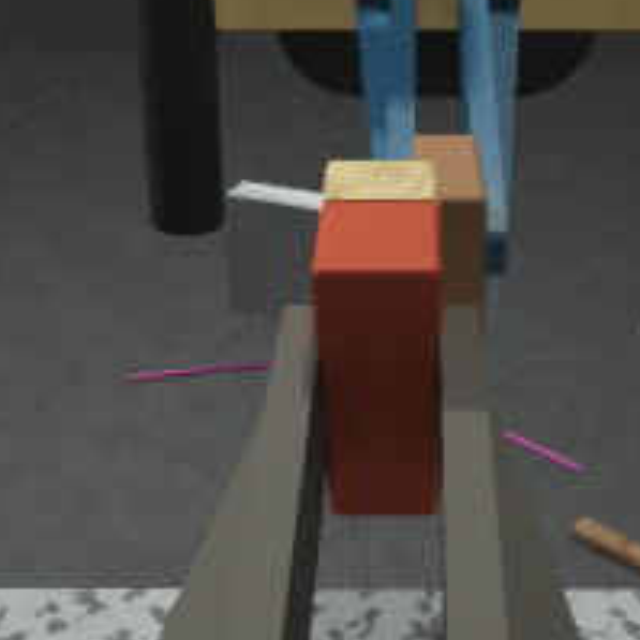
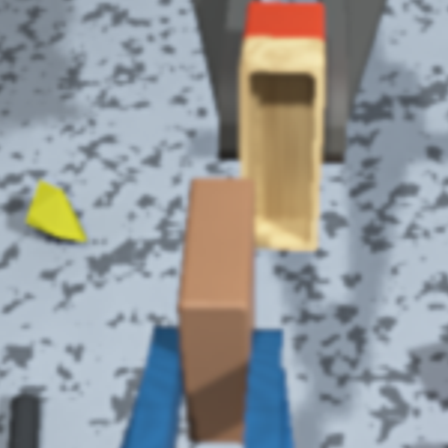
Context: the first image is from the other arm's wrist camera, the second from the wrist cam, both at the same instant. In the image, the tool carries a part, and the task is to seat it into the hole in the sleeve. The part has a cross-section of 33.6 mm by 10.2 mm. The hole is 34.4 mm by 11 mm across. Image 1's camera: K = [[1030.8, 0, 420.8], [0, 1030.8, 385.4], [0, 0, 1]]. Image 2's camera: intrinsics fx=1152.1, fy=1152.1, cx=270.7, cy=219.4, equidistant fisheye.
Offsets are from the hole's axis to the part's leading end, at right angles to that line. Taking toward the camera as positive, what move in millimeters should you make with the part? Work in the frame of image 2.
11 mm
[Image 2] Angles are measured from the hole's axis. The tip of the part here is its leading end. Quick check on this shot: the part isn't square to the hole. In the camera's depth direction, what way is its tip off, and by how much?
Toward the camera, 7.7°
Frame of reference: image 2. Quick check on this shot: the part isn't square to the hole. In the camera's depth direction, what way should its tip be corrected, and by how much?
Away from the camera, 7.7°
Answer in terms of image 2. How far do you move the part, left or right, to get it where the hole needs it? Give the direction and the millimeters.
8 mm right
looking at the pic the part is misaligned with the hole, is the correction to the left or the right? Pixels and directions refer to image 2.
to the right
